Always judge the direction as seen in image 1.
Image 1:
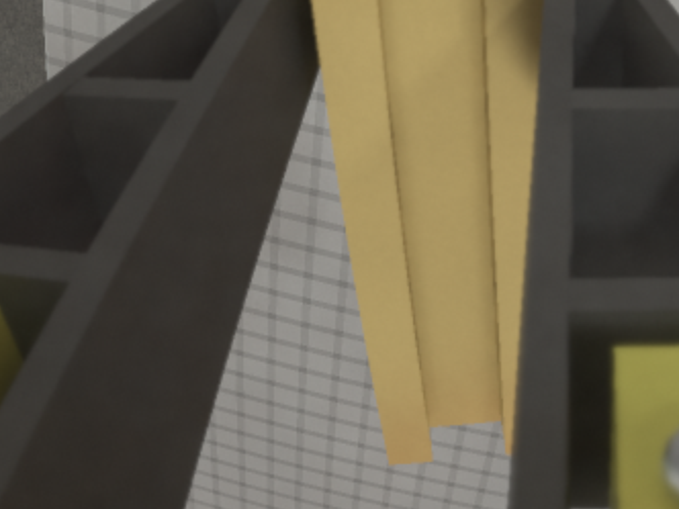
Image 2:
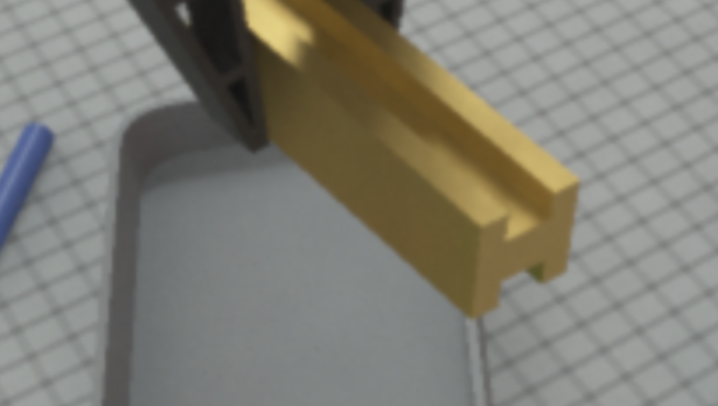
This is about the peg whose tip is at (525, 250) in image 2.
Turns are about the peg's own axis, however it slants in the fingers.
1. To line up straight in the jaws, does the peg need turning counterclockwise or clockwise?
clockwise
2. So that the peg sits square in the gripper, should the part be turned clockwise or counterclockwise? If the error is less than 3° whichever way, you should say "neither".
clockwise
